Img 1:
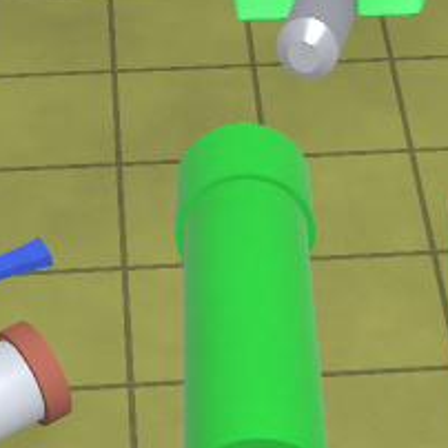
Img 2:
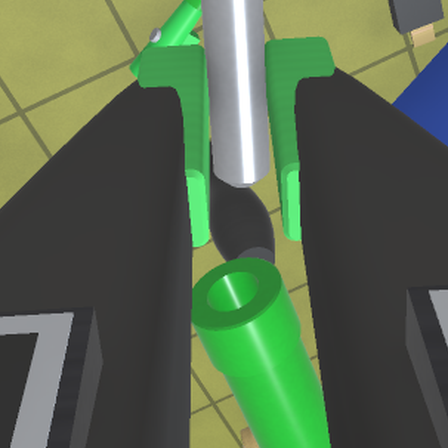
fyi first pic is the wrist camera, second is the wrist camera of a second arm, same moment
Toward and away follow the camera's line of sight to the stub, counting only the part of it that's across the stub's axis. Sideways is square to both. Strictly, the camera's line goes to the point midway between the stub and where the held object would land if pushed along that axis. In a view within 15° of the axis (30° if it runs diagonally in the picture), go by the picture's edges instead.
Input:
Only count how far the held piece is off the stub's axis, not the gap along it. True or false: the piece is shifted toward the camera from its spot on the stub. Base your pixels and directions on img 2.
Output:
False
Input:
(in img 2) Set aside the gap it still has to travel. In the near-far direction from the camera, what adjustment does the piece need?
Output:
Move it nearer the camera.
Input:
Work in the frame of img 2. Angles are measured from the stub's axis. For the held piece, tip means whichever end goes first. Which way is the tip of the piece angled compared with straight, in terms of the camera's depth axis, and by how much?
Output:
Toward the camera, 2°
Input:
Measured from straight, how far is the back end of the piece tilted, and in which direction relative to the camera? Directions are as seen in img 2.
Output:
2°, away from the camera
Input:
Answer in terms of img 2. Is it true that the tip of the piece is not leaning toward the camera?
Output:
No
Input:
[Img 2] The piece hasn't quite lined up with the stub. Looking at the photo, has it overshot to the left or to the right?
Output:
It has overshot to the left.
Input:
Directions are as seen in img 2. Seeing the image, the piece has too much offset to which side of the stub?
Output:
The left
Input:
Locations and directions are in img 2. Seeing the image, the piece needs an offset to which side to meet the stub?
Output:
The right
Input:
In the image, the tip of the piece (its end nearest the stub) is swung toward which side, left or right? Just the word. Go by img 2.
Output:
left
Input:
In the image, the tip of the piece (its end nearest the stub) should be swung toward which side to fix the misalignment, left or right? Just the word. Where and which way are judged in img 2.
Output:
right
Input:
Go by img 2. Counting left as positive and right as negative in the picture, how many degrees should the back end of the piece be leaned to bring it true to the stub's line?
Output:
16°
